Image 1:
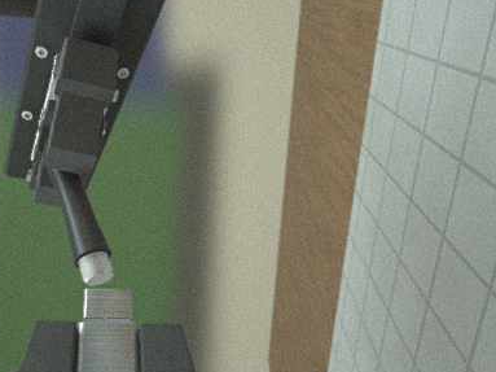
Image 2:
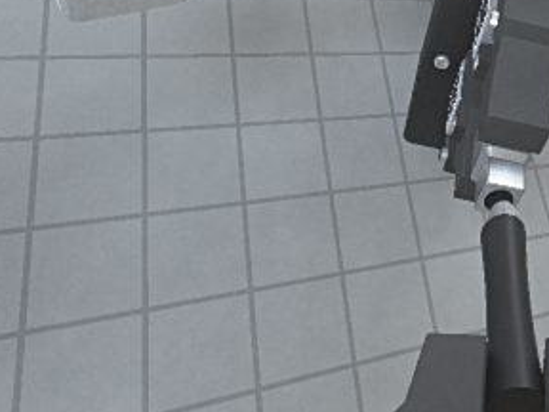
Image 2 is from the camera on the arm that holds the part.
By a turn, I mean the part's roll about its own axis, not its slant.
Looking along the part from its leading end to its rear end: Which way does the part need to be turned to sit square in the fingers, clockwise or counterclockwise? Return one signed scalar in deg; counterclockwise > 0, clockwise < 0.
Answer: -15
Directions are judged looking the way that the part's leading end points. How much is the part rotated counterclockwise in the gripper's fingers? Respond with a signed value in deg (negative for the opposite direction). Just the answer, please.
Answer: -15
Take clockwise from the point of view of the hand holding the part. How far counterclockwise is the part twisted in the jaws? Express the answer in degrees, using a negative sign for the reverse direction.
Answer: -15
